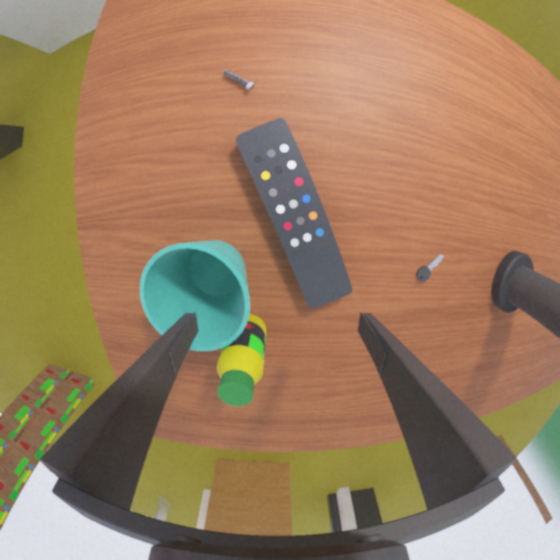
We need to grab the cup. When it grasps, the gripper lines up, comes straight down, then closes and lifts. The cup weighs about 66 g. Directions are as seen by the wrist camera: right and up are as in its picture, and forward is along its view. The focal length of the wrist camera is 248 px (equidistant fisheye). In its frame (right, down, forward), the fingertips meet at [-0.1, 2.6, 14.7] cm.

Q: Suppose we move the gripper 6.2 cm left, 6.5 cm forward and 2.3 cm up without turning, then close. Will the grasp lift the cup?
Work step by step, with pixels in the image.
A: Open fingertips: [158, 283] and [264, 283]
Their height above the table: 3.5 cm
Way in: clear.
The fingers overlap it by 4.3 cm from their tips.
Width at the pads: 8.5 cm
Once gripped, the pads press on it about 10° from head-on.
Weight: about 66 g
Center of mass: [206, 282], 0.1 cm horizontally from the middle of where it's gripped
The pads can hold that.
Answer: Yes
